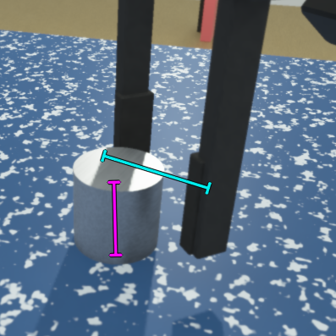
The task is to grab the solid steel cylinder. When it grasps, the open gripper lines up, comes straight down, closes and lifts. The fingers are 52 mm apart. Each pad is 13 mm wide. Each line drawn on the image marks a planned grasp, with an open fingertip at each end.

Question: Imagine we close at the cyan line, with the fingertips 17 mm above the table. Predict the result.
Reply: The fingers miss it, and close on air.
